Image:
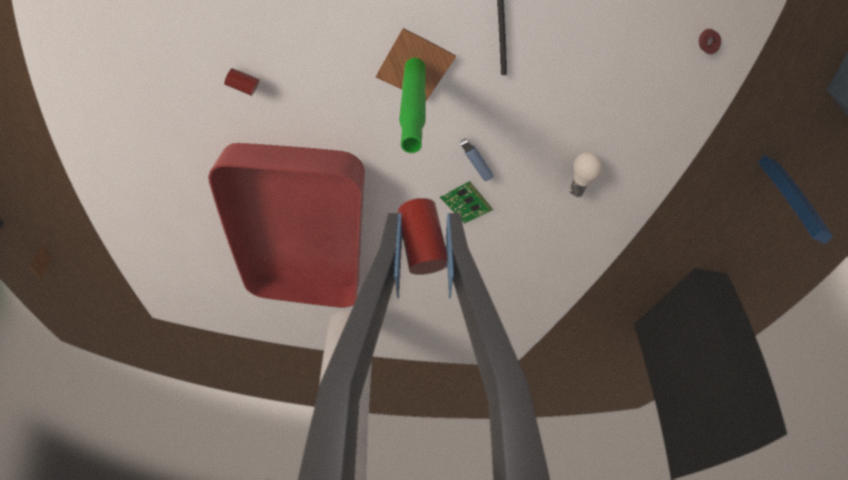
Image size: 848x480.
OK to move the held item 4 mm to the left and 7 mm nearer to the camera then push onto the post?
Not yet. That move goes the wrong way. Swing the held item's back end 11.6 deg to the left and 17.2 deg nearer to the camera, pivoting on its leading end. Move the held item 4 mm to the left and 7 mm further from the camera. Then push it straight on.
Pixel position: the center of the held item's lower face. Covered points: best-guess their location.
(416, 207)
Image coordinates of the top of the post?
(411, 145)
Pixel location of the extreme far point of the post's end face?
(411, 153)
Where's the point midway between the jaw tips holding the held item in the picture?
(424, 225)
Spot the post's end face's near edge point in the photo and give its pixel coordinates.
(411, 135)
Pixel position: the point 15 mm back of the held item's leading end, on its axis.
(423, 237)
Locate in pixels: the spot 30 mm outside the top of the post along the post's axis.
(409, 177)
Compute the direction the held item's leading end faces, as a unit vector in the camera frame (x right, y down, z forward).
[-0.19, -0.90, 0.39]
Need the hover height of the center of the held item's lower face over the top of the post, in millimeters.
59
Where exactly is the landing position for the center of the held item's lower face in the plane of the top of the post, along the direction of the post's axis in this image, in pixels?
(418, 135)
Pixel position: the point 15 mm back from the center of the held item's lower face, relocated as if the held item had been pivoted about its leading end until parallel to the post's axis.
(416, 232)
